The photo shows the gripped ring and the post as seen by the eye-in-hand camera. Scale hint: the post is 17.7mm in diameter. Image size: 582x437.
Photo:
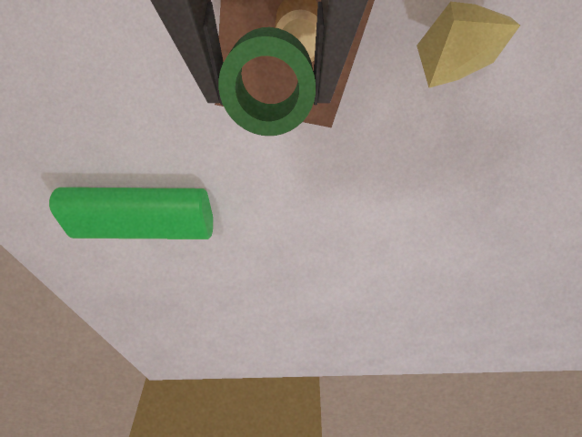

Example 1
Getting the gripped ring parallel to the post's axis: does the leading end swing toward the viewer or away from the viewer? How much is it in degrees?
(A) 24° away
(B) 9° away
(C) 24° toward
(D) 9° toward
D

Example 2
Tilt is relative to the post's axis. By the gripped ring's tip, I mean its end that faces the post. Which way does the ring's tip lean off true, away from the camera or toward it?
Away

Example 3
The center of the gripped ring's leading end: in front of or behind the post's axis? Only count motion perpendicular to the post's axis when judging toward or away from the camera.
Behind

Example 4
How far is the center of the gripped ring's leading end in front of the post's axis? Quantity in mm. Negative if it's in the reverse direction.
-6.8
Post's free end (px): [299, 41]
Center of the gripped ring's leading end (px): [270, 75]
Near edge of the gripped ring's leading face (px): [271, 27]
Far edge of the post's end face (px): [298, 61]
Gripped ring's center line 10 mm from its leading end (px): [268, 84]
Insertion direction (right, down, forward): [0.01, -0.72, 0.69]
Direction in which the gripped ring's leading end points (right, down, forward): [0.00, -0.60, 0.80]
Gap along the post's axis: 12.7 mm
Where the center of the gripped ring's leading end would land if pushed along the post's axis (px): [271, 59]
